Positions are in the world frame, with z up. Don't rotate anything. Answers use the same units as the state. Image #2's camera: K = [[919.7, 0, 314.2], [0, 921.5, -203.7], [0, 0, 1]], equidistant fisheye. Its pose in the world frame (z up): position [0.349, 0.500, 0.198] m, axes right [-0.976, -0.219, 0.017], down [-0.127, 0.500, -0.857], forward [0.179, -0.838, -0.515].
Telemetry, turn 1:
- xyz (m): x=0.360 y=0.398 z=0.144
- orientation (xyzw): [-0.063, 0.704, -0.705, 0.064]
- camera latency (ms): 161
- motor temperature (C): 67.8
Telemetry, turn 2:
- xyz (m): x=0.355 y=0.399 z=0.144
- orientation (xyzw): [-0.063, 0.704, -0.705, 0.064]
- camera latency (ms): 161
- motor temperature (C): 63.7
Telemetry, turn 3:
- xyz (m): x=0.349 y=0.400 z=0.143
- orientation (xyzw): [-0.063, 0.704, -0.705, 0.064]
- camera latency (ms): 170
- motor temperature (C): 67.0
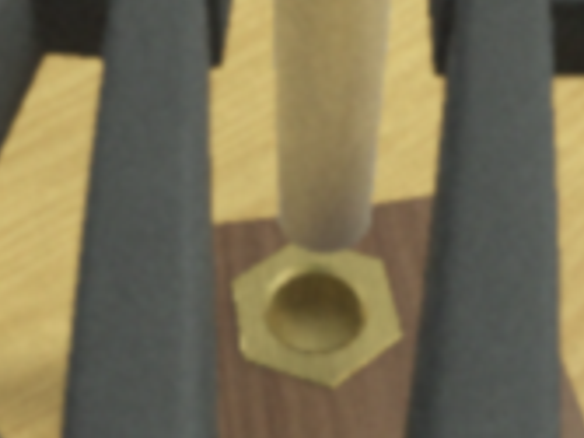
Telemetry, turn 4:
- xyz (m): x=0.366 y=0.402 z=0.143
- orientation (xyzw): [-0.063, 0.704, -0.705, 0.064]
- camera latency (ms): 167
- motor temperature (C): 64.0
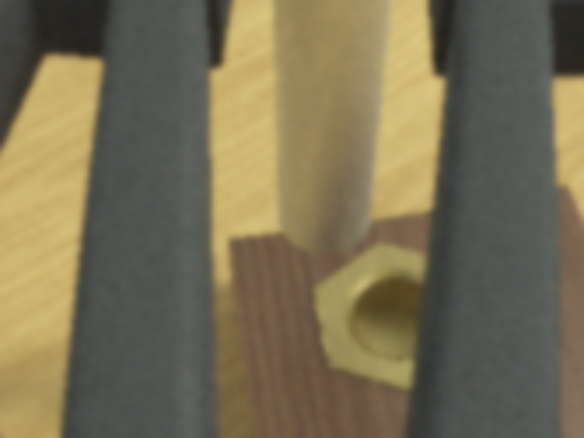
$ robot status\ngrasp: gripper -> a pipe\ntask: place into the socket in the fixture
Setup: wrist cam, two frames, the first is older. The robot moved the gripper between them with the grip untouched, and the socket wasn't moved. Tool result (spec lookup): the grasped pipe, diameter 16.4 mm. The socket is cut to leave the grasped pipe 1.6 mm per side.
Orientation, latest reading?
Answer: [-0.063, 0.704, -0.705, 0.064]

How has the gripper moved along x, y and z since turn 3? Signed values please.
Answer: x=0.017 y=0.002 z=0.000

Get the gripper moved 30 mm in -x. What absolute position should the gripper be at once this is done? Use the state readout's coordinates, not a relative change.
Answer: x=0.336 y=0.402 z=0.143
